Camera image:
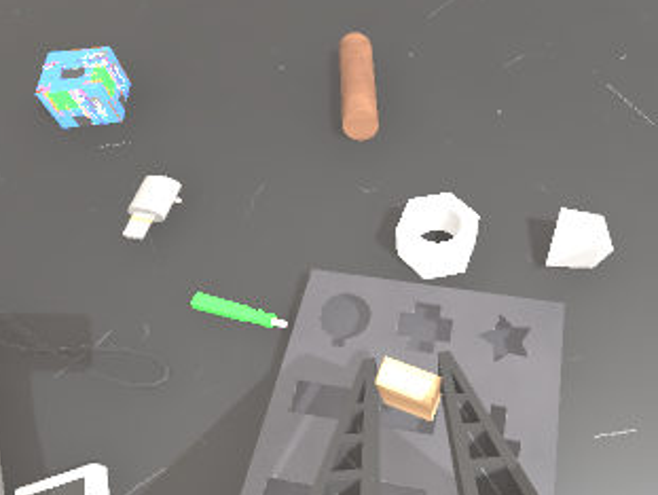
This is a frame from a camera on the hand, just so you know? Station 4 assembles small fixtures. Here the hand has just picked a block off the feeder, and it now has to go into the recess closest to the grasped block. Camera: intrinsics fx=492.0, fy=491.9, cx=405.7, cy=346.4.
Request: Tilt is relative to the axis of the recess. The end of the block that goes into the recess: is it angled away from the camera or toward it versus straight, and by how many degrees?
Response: Away from the camera, 9°

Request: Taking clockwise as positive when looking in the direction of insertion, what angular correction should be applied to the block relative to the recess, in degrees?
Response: -12°

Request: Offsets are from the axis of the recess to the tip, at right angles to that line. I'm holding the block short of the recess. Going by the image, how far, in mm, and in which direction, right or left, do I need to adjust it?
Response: 2.6 mm, left

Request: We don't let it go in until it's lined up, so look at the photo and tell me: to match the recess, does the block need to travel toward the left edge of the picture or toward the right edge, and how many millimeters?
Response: Toward the left edge, 2.6 mm

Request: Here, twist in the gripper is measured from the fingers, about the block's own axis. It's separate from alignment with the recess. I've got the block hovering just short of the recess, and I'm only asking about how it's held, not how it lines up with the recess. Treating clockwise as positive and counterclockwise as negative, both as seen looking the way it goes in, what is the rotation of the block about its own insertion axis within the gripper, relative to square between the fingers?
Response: 27°

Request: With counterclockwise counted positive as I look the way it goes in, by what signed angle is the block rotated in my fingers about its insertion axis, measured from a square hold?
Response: -27°
